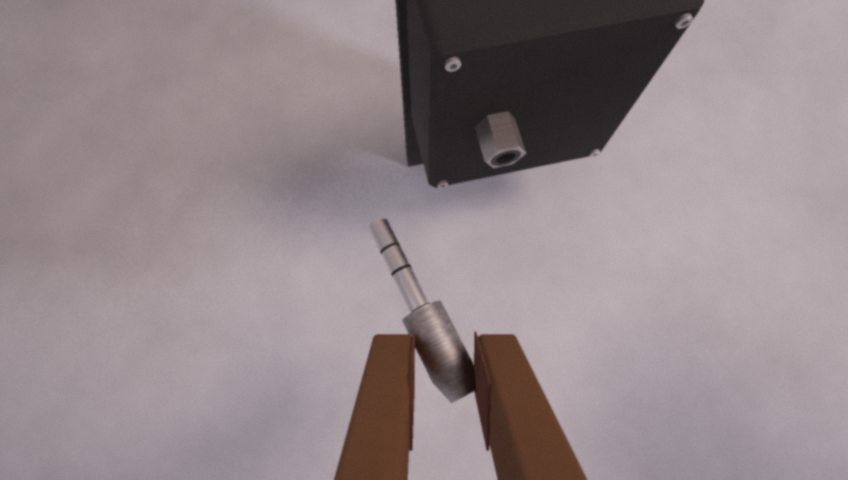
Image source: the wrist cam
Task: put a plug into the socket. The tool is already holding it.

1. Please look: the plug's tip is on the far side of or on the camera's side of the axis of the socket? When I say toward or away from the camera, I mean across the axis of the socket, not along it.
camera's side
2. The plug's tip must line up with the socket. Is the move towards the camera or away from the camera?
away
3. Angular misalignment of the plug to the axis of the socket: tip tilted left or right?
left
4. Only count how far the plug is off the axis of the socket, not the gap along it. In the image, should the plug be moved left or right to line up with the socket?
Right
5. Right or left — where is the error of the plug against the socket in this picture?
Left
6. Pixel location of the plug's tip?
(376, 221)
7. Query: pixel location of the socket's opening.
(505, 158)
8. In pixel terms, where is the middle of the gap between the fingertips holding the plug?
(444, 359)
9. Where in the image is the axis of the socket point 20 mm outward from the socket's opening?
(522, 213)
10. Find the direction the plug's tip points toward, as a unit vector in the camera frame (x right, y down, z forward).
[-0.45, -0.85, 0.29]
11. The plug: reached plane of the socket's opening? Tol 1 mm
no
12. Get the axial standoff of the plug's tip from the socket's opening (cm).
1.6 cm
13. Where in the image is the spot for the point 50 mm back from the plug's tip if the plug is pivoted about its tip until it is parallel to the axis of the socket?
(411, 392)
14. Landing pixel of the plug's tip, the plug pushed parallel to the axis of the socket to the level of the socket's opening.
(367, 175)
